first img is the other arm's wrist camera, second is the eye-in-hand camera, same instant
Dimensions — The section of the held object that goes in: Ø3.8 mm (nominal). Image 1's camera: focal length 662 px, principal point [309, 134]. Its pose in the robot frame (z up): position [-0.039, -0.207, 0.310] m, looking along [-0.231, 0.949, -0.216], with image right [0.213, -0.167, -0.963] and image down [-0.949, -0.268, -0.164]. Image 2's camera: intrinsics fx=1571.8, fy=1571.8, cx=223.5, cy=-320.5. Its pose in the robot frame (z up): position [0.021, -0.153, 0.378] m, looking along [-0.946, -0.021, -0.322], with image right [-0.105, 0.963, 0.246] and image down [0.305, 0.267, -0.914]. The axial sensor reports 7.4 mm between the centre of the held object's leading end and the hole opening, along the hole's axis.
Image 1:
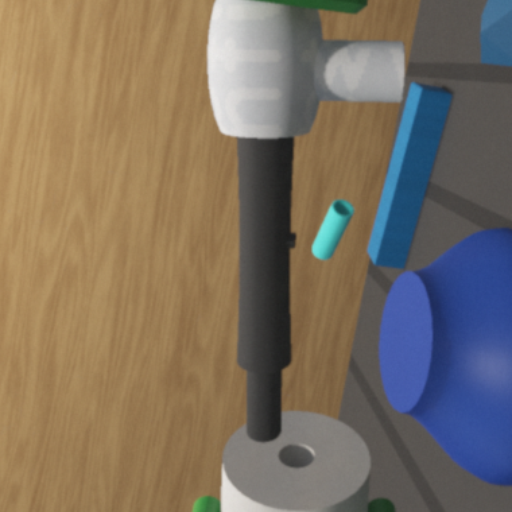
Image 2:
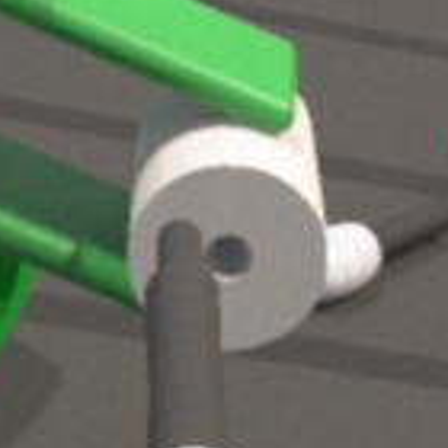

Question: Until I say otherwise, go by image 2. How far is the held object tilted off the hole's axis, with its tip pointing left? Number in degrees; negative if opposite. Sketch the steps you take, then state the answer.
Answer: Tip at [179, 239]
20 mm back along its center line: [185, 386]
If it were straight, that would be at [174, 386]
The difference has a component of 10.8 px right
At about 14.35 px/mm, that's 10.8 / 14.35 = 0.8 mm
Its tail end leans asin(0.8 / 20) = 2° that way, so its tip points left
Answer: +2
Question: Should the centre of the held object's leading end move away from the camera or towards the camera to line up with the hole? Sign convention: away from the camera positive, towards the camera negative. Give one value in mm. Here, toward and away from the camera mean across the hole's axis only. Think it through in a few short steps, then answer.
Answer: Image 2: tip at [179, 239], hole at [228, 258]
Image 1: tip at [263, 432], hole at [296, 455]
Let g be the gap along the axis, d the offset away from image 2's camera, and s the offset to the right in image 2
s ≈ -4.1 mm
In image 2 it looks -1.5 mm out along the axis: 0.49 g + 0.87 d + 0.02 s = -1.5
In image 1 it looks 2.2 mm out along the axis: 0.8 g + 0.25 d + 0.55 s = 2.2
Solving: g = 7.4 mm, d = -5.8 mm
Answer: +5.8
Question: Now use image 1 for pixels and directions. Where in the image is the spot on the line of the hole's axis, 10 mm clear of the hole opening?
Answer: [298, 379]
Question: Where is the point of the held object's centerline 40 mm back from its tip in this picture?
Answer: [266, 60]
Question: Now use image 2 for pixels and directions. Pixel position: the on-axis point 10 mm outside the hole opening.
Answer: [229, 322]
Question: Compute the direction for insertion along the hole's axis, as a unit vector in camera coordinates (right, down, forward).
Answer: [-0.01, -0.16, 0.99]
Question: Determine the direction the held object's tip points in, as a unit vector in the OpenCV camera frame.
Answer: [-0.05, -0.16, 0.99]
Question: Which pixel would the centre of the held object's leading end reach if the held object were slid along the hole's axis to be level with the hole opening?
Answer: [181, 195]
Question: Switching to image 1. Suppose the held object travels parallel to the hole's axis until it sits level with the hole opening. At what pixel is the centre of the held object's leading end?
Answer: [262, 492]
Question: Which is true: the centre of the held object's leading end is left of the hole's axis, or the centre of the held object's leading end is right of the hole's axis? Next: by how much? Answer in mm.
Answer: left, 3.8 mm
